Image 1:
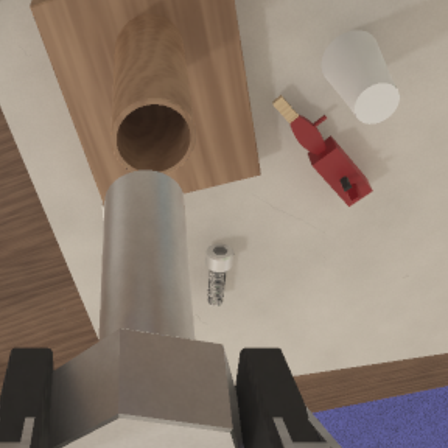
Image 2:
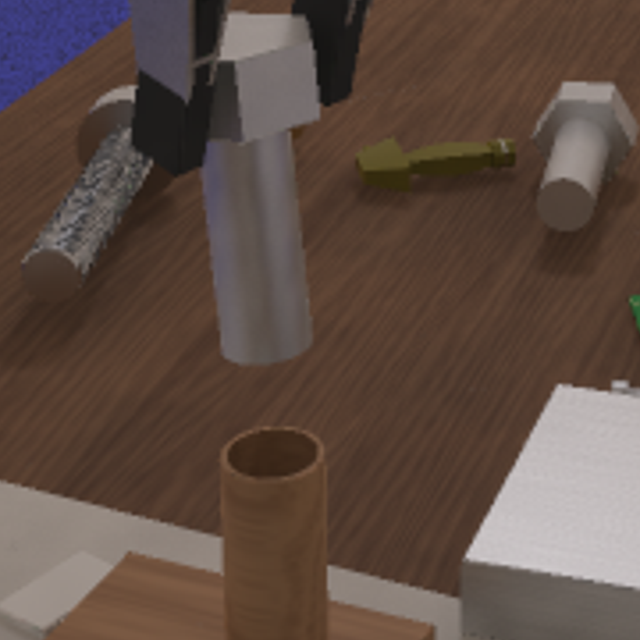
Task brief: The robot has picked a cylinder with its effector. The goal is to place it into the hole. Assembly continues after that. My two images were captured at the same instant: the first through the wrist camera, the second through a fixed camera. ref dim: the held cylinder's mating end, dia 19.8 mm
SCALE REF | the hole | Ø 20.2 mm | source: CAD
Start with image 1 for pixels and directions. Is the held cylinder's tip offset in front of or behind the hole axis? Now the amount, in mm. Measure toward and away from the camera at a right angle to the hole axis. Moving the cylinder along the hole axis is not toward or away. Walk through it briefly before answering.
Image 1: tip at x=144, y=202, hole at x=153, y=139
Image 2: tip at x=267, y=344, hole at x=272, y=453
Let g be the gap along the axis, d the offset away from image 1's camera, and s the offset to the right in image 1
s ≈ -2.9 mm
In image 1 it looks 14.8 mm out along the axis: 0.48 g + 0.88 d + 0.02 s = 14.8
In image 2 it looks 23.3 mm out along the axis: 0.85 g + 0.35 d - 0.4 s = 23.3
Solving: g = 24.6 mm, d = 3.5 mm
Answer: behind, 3.5 mm
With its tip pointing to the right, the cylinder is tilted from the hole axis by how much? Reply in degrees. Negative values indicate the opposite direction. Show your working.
Tip at x=144, y=202
50 mm back along its center line: x=147, y=368
If it were straight, that would be at x=147, y=350
The difference has a component of 1.6 px to the left
At about 5.1 px/mm, that's 1.6 / 5.1 = 0.3 mm
Its back end leans asin(0.3 / 50) = 0° that way
Answer: 0
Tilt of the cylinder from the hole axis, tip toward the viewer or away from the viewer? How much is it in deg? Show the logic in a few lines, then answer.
If it were straight, the cylinder would be seen about 34° from end-on
It's seen about 40° from end-on
Its back end leans 40 - 34 = 6° away from the viewer, so its tip points toward the viewer
Answer: toward, 6°
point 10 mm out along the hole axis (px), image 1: x=154, y=159
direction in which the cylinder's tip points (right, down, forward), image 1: [0.03, -0.79, 0.61]
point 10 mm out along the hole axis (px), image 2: x=272, y=413
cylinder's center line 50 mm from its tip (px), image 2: x=243, y=130
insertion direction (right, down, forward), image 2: [-0.03, 0.95, 0.30]
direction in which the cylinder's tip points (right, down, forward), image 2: [0.06, 0.97, 0.24]
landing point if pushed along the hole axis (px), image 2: x=269, y=442
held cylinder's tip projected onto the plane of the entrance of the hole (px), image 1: x=143, y=151
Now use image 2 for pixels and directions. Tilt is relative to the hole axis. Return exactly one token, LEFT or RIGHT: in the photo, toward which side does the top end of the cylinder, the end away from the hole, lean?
LEFT
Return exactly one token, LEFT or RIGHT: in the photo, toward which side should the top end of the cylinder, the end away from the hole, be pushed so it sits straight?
RIGHT
